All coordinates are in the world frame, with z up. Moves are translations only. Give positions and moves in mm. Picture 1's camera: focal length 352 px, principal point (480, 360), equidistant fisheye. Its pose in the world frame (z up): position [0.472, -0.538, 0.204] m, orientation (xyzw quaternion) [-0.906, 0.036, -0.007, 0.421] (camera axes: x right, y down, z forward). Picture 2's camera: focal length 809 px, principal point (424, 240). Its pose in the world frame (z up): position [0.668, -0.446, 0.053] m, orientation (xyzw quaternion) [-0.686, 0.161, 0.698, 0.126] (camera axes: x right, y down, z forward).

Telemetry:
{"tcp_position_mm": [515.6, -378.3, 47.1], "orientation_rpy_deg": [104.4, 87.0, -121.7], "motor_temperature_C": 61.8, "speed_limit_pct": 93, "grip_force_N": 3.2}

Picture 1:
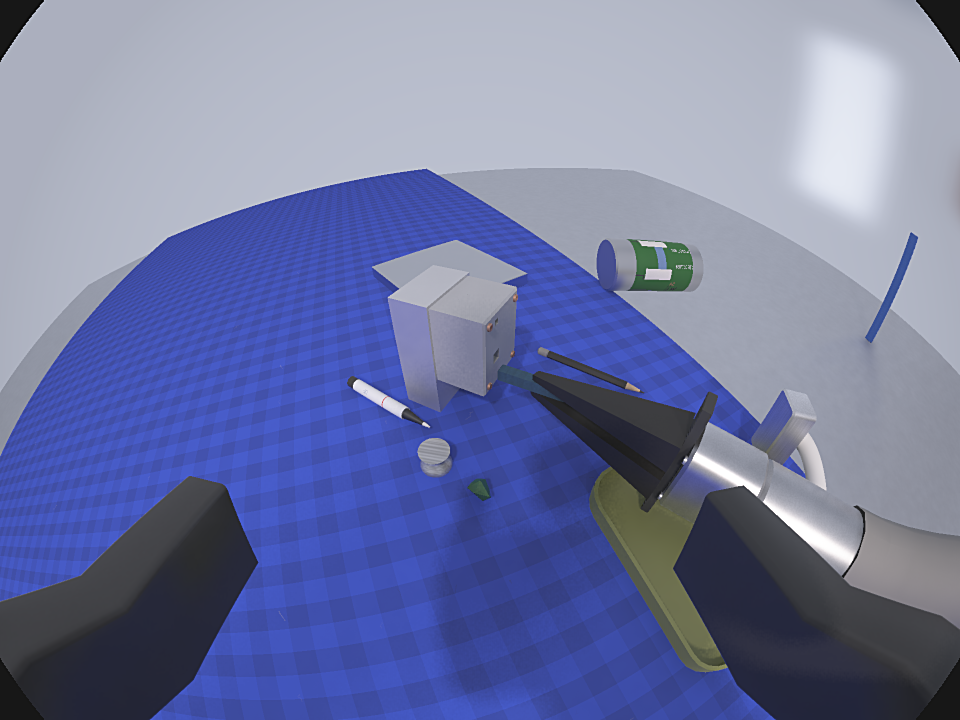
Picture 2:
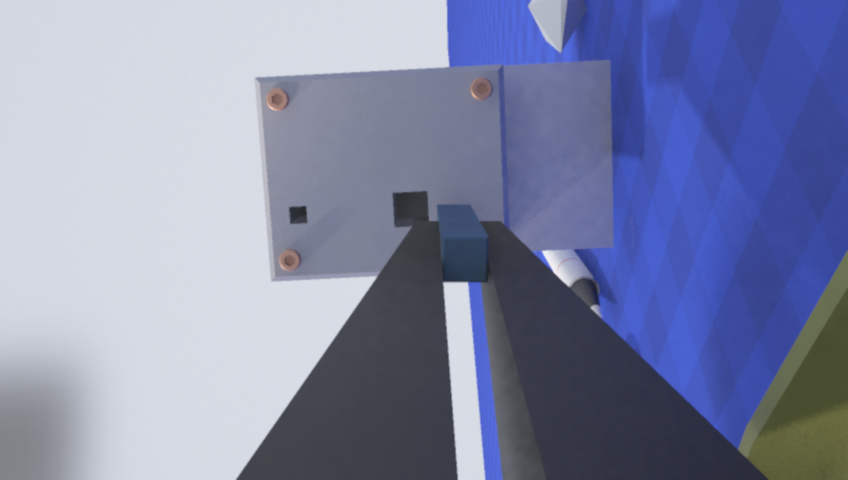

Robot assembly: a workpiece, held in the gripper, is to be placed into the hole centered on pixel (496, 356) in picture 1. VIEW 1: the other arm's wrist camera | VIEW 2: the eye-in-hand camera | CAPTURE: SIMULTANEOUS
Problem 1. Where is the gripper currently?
[515.6, -378.3, 47.1]

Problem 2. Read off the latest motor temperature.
61.8 C
